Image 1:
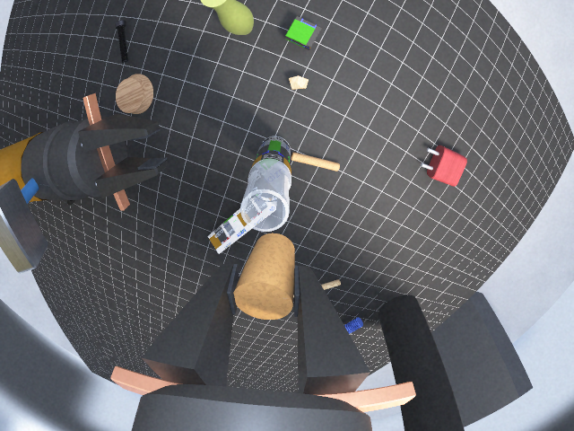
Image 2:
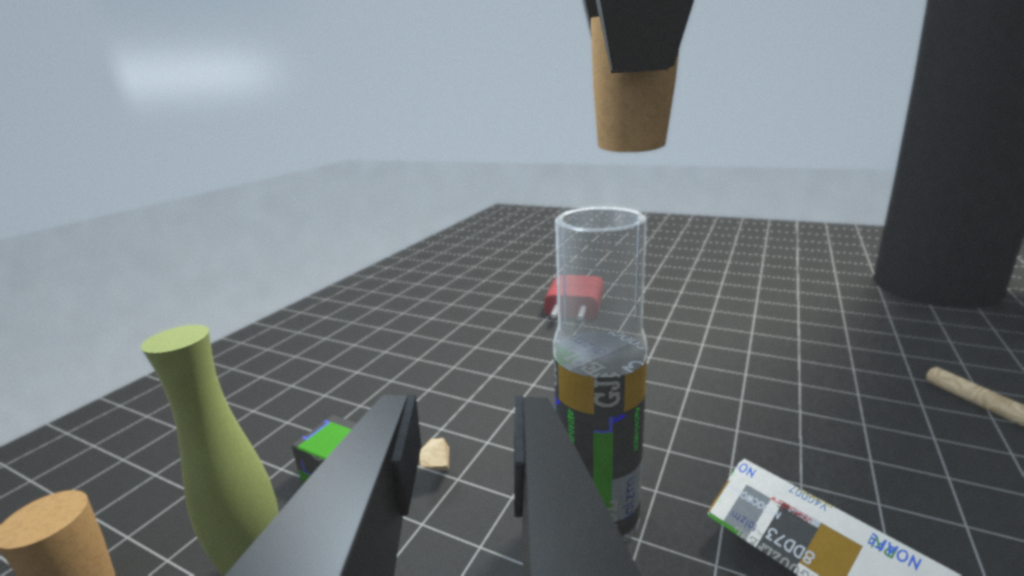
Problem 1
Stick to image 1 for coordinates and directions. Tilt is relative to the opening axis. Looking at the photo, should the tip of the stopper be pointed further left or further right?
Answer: It should be pointed further left.
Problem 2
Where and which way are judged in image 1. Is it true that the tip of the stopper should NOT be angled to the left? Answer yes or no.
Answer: no
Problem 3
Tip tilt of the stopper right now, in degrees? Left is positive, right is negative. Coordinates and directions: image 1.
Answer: -6°
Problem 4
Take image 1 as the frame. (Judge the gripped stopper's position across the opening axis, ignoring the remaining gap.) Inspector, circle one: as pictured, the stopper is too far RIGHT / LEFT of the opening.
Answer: Right
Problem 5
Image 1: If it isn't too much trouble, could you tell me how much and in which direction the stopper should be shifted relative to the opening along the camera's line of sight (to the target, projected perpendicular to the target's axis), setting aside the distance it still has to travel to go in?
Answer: 9.4 mm toward the camera
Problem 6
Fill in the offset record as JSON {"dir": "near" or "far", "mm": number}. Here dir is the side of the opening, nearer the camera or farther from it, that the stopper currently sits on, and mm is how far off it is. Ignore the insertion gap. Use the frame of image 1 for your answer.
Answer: {"dir": "far", "mm": 9.4}
